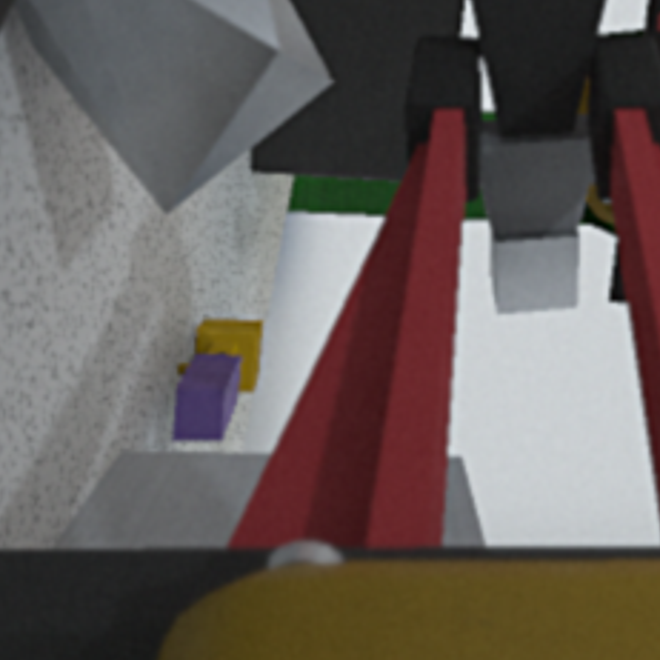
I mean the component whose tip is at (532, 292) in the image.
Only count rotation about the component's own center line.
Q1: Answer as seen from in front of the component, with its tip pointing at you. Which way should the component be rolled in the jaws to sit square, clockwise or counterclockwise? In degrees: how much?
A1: Counterclockwise, 7°
